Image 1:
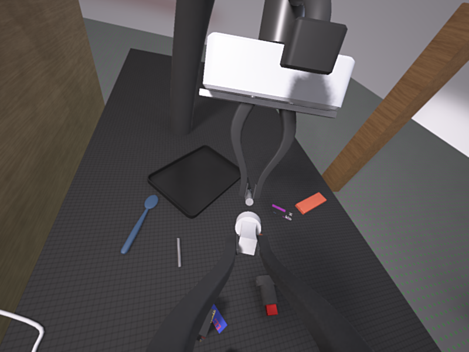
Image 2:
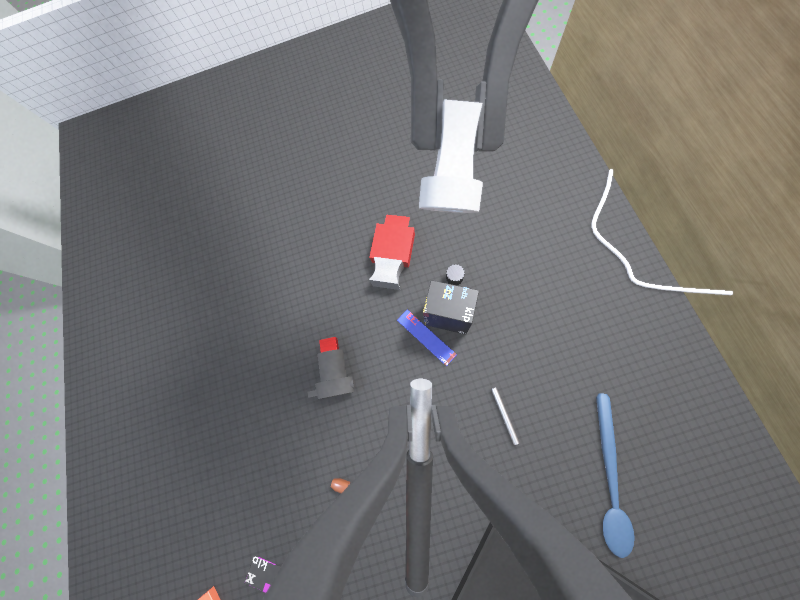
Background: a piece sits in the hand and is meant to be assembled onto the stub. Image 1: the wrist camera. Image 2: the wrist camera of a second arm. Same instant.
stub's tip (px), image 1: (249, 201)
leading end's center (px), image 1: (248, 222)
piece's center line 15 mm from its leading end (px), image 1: (247, 233)
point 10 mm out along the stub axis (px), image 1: (250, 205)
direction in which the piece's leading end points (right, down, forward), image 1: [0.10, -0.28, 0.95]
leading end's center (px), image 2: (448, 210)
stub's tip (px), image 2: (421, 384)
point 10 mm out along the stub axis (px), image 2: (421, 361)
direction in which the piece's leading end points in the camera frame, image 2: [-0.08, 0.97, 0.22]
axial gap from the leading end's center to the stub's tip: 65.2 mm
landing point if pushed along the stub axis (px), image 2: (440, 394)
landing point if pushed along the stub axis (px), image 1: (244, 194)
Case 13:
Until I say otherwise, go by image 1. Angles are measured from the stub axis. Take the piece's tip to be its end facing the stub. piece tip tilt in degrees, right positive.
6
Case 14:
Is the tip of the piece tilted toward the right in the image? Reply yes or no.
yes
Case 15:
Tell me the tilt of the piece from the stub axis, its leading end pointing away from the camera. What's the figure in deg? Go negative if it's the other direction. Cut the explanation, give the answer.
-3
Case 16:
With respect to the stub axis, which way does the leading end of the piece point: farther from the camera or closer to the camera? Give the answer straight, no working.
closer
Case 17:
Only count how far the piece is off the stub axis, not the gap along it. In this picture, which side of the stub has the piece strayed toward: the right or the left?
It has strayed toward the left.
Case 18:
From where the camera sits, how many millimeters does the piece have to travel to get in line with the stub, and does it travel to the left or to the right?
3.9 mm, to the right
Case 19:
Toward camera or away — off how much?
8.9 mm toward the camera.
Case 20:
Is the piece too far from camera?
No
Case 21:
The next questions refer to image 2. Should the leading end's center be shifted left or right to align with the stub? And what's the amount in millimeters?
7.4 mm left
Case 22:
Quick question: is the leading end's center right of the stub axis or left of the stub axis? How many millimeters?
7.4 mm right
